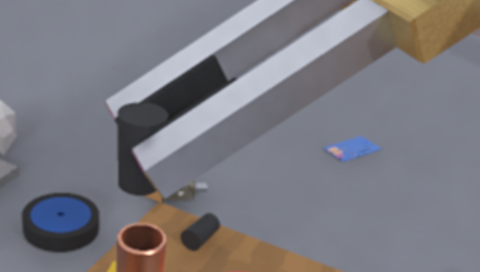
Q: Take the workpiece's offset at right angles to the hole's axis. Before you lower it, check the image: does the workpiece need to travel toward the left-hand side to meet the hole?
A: No
